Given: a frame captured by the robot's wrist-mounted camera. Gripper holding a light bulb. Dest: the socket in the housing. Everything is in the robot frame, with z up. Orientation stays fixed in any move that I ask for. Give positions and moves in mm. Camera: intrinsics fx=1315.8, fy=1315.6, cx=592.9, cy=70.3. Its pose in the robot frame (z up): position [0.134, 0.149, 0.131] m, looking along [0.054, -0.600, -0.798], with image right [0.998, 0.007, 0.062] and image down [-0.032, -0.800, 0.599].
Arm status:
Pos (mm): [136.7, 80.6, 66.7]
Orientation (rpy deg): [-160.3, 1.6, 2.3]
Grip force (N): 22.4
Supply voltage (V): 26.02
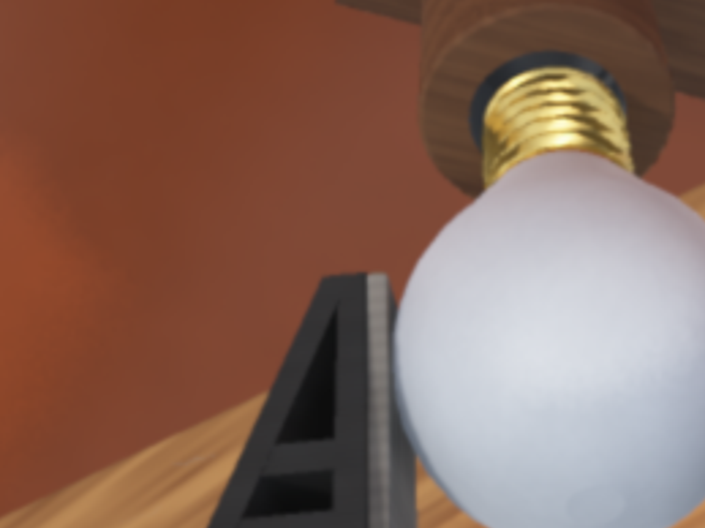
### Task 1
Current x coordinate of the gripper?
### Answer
136.7
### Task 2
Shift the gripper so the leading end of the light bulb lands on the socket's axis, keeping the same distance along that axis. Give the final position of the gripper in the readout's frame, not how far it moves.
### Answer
[136.3, 81.0, 66.7]
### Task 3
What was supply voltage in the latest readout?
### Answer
26.02 V
